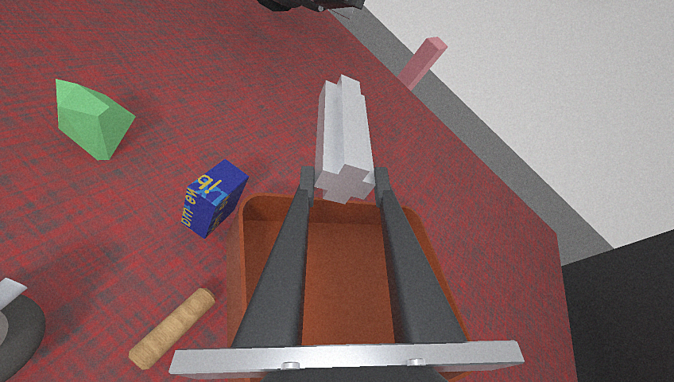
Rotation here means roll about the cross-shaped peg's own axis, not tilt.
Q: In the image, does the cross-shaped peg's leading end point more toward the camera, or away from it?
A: Away

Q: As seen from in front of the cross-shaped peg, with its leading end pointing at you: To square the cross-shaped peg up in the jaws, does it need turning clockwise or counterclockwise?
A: Clockwise

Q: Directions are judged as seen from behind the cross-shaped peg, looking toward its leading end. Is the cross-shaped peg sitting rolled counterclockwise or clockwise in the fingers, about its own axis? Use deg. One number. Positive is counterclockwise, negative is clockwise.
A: -21.6
